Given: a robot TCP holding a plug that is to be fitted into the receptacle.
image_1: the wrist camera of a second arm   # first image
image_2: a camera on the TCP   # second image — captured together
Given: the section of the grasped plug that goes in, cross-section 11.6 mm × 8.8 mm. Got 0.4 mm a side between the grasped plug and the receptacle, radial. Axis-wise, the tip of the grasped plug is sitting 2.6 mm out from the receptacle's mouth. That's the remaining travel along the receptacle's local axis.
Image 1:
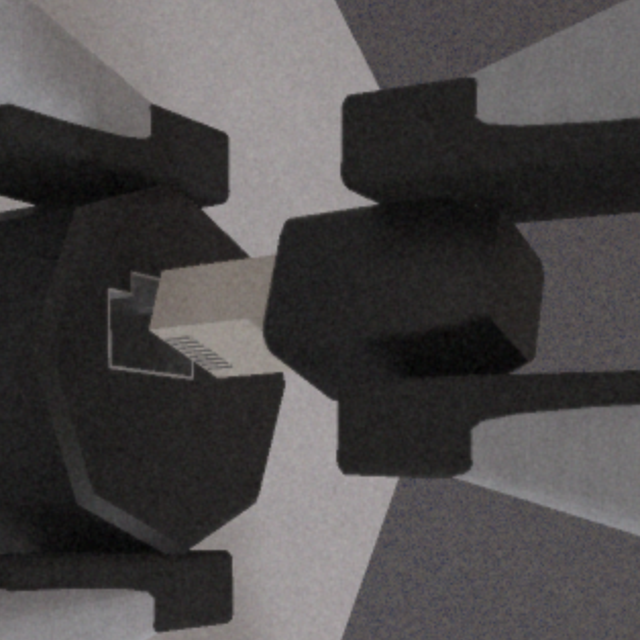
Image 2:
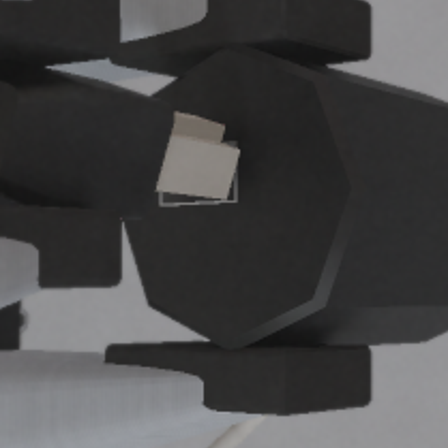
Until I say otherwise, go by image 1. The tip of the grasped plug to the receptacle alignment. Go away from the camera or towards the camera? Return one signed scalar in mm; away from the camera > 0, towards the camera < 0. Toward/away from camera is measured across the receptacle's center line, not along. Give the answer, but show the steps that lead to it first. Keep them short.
Image 1: tip at [188, 326], receptacle at [152, 335]
Image 2: tip at [200, 162], receptacle at [197, 174]
Let g be the gap along the axis, d the offset away from image 1's camera, and s the offset downward in image 1
s ≈ -0.6 mm
In image 1 it looks 3.8 mm out along the axis: 0.76 g + 0.65 d = 3.8
In image 2 it looks -0.2 mm out along the axis: 0.64 g - 0.72 d - 0.26 s = -0.2
Solving: g = 2.6 mm, d = 2.8 mm
Final answer: -2.8

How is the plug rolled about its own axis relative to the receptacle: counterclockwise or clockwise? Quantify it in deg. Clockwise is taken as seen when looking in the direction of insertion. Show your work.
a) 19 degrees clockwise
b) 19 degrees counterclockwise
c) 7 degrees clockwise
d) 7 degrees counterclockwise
Across its tip, its midline runs from [180, 364] to [196, 288]
Matched to the receptacle, that would run from [189, 368] to [188, 283]
So it's rolled about 19° clockwise
Final answer: a
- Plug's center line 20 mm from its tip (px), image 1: [353, 307]
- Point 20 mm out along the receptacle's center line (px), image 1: [313, 319]
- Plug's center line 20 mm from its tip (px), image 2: [90, 144]
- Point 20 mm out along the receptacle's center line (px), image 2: [88, 159]
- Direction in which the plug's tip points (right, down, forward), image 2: [0.54, 0.07, 0.84]
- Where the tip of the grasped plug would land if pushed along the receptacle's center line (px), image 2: [213, 164]
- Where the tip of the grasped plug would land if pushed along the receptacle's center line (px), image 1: [169, 328]

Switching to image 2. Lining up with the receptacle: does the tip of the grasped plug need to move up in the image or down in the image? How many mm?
1.5 mm down
